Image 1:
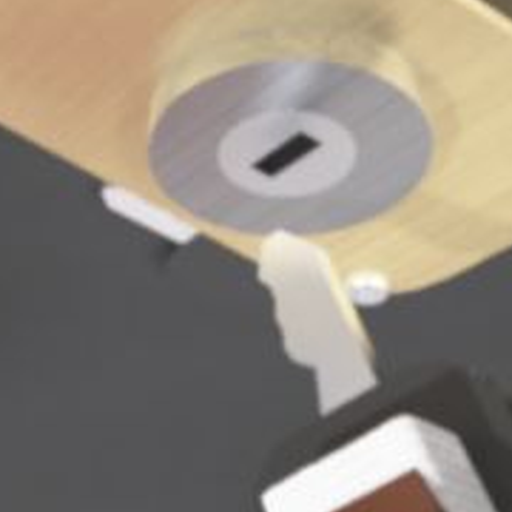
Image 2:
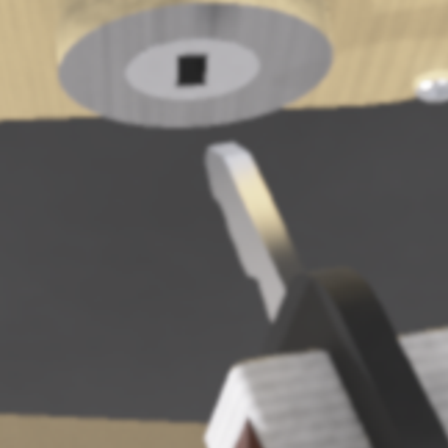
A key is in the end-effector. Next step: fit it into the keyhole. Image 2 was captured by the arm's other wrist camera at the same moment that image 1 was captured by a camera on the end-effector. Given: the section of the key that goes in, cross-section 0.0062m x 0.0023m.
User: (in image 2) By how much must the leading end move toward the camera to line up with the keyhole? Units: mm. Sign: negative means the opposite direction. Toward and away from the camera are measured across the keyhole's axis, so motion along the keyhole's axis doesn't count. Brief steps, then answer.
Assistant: Image 2: leading end at [218, 150], keyhole at [191, 70]
Image 1: leading end at [278, 240], keyhole at [285, 154]
Let g be the gap along the axis, d the offset away from image 2's camera, and s the offset to the right in image 2
s ≈ 1.9 mm
In image 2 it looks 7.8 mm out along the axis: 0.88 g + 0.47 d = 7.8
In image 1 it looks -0.9 mm across the axis (right is positive): -0.65 d + 0.76 s = -0.9
Solving: g = 6.9 mm, d = 3.6 mm
Answer: 3.6
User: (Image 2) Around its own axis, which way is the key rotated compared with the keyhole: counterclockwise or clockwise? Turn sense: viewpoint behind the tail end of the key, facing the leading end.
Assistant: clockwise
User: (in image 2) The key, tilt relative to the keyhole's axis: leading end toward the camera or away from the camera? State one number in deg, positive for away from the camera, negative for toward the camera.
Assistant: 10
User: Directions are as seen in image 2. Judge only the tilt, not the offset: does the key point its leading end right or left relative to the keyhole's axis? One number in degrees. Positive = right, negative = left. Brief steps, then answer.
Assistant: Leading end at [218, 150]
20 mm back along its center line: [302, 332]
If it were straight, that would be at [235, 356]
The difference has a component of 67.3 px right
At about 12.31 px/mm, that's 67.3 / 12.31 = 5.5 mm
Its tail end leans asin(5.5 / 20) = 16° that way, so its leading end points left
Answer: -16
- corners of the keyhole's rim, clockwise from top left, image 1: [249, 165], [300, 130], [323, 143], [271, 178]
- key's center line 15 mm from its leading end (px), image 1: [340, 376]
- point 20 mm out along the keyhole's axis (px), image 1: [291, 333]
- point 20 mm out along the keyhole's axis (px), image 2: [206, 268]
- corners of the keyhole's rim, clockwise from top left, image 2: [177, 54], [208, 52], [205, 85], [176, 86]
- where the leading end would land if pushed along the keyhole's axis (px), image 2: [213, 85]
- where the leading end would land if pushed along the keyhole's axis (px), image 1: [277, 182]
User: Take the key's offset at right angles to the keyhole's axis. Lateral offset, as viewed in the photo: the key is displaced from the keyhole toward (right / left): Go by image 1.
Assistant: Left
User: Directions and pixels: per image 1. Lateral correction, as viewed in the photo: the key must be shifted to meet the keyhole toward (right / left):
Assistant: Right
